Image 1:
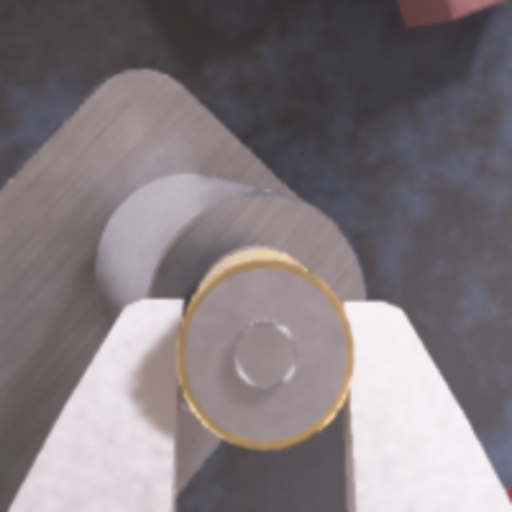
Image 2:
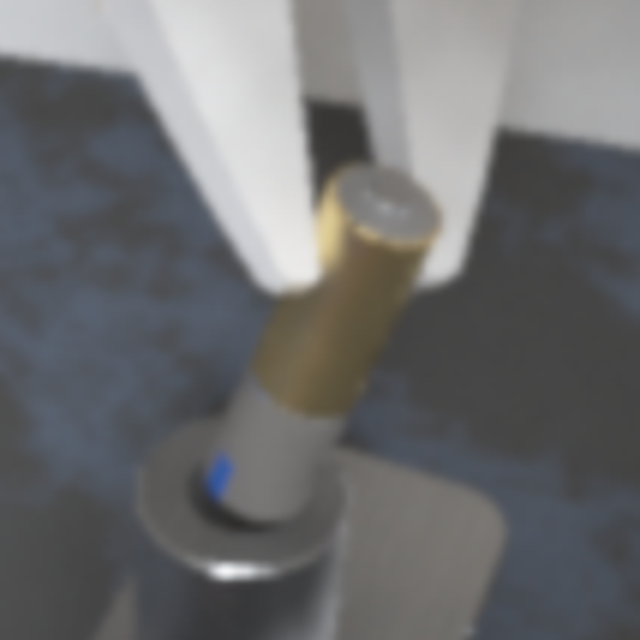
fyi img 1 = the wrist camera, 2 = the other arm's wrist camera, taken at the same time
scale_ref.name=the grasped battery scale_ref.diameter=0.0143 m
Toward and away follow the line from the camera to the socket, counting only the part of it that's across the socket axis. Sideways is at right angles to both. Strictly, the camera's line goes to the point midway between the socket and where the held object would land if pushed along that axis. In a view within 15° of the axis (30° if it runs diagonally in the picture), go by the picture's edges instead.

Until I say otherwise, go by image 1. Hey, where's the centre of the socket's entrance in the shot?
[260, 312]
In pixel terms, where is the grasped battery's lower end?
[256, 307]
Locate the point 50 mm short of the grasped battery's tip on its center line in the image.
[265, 353]
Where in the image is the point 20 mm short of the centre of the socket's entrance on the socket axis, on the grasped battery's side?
[310, 342]
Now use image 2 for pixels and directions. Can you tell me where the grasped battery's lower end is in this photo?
[255, 480]
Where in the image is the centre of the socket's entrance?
[243, 490]
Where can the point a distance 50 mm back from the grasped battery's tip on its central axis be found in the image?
[388, 202]
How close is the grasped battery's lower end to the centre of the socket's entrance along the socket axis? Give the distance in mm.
2.6 mm
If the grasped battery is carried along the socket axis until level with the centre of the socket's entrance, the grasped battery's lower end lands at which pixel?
[254, 493]
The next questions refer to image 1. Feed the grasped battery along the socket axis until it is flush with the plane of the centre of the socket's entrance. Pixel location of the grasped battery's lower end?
[250, 303]
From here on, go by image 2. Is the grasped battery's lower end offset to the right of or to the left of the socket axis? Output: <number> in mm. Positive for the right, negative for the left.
+1.6
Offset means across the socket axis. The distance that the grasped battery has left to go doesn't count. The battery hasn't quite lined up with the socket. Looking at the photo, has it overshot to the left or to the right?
It has overshot to the right.
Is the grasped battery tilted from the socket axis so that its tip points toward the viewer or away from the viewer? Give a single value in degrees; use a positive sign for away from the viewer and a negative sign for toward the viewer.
-1
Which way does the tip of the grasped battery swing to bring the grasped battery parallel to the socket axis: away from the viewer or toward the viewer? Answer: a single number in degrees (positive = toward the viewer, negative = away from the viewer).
-1
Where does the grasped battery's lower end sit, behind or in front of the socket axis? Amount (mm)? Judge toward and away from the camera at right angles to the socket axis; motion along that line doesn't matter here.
in front, 0.4 mm
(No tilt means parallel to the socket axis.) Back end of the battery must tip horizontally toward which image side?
Left
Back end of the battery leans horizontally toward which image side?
Right
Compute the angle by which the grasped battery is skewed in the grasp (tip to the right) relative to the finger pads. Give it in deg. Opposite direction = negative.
0
